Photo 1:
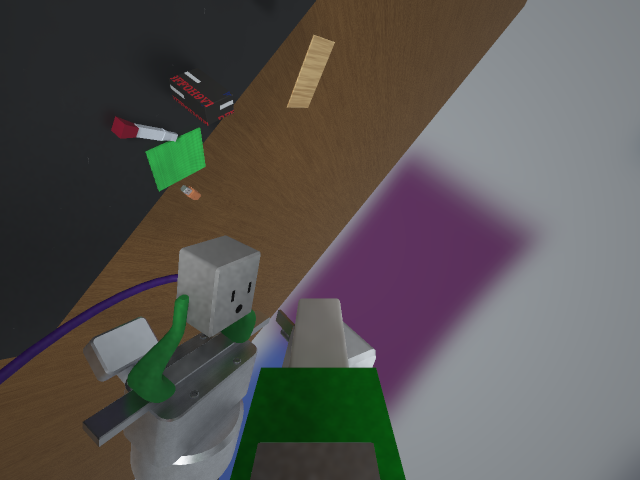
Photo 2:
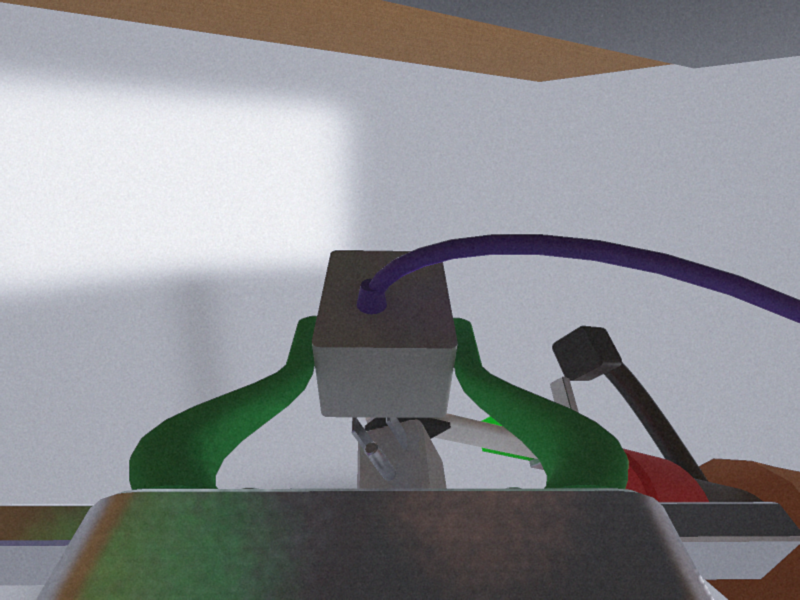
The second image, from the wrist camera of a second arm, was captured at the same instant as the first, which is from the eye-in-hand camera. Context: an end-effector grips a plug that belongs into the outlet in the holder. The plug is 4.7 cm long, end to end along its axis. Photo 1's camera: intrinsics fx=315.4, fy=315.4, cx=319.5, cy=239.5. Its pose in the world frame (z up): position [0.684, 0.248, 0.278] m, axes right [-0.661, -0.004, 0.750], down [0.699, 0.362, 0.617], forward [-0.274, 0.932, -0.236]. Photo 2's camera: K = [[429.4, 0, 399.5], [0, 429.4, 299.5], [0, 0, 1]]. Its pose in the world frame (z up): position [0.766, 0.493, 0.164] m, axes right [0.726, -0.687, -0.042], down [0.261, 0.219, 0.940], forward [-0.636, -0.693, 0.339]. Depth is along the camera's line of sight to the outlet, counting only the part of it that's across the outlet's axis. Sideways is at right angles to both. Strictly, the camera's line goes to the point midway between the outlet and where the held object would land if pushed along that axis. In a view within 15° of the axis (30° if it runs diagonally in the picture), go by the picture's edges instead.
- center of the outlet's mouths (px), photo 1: (240, 299)
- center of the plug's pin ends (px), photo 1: (286, 320)
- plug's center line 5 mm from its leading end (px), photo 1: (291, 326)
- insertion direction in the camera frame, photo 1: [-0.85, -0.36, 0.38]
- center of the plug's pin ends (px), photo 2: (370, 431)
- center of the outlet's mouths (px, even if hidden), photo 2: (372, 375)
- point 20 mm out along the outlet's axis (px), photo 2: (373, 419)
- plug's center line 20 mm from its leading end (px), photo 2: (391, 463)
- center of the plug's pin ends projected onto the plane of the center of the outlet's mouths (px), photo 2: (369, 370)
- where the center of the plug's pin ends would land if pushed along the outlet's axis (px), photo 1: (242, 295)
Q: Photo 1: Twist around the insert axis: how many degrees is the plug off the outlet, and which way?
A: 2°, clockwise
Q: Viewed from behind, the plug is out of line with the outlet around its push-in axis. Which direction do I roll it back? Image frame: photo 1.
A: Counterclockwise
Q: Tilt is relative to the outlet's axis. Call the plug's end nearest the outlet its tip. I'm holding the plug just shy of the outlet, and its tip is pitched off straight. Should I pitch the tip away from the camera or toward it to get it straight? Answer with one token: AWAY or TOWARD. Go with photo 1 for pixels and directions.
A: TOWARD
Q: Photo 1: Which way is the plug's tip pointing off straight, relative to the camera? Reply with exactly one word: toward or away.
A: away
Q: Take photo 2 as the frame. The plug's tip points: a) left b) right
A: a
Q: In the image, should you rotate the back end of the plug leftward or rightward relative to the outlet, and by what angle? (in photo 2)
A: Leftward, 22°
